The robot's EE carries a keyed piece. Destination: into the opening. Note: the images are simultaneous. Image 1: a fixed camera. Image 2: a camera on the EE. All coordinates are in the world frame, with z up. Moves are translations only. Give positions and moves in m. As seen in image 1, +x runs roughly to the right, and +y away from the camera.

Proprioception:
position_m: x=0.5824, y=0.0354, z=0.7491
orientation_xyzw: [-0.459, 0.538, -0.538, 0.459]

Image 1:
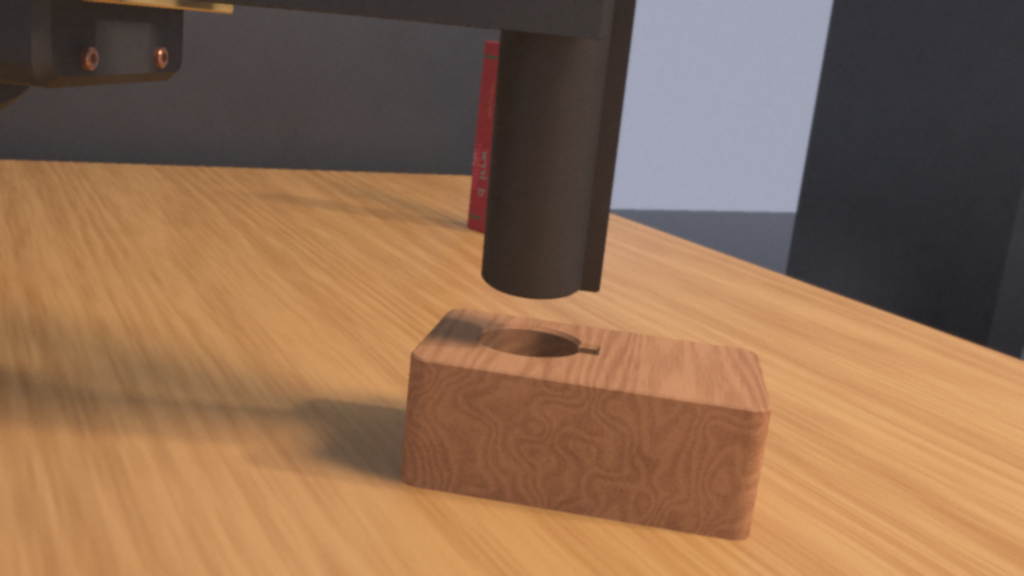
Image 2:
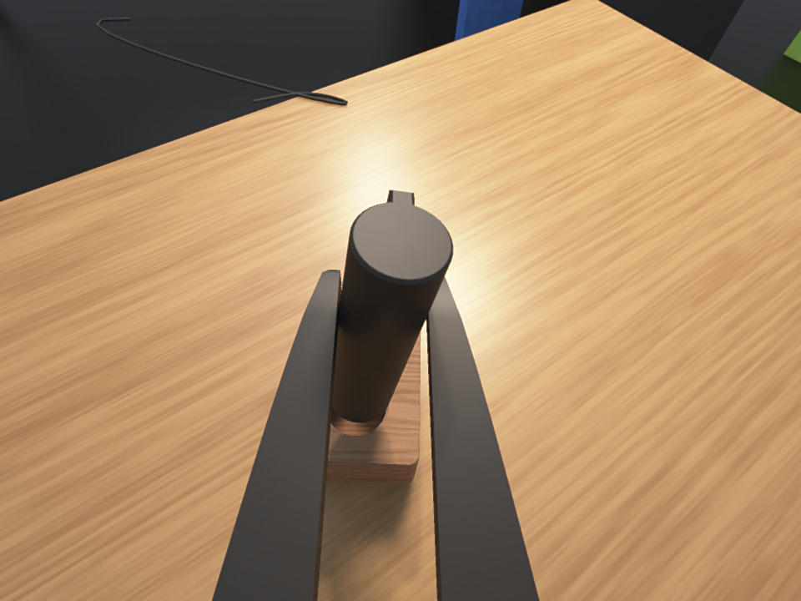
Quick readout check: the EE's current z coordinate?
0.7491
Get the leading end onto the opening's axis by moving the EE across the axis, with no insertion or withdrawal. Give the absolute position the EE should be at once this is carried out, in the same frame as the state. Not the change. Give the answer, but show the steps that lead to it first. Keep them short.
Now at x=0.5824, y=0.0354, z=0.7491
Move by x=0.0009, y=0.0015, z=0.0000
x: 0.5824 + 0.0009 = 0.5833
y: 0.0354 + 0.0015 = 0.0369
z: 0.7491 + 0.0000 = 0.7491
=> x=0.5833, y=0.0369, z=0.7491
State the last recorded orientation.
[-0.459, 0.538, -0.538, 0.459]
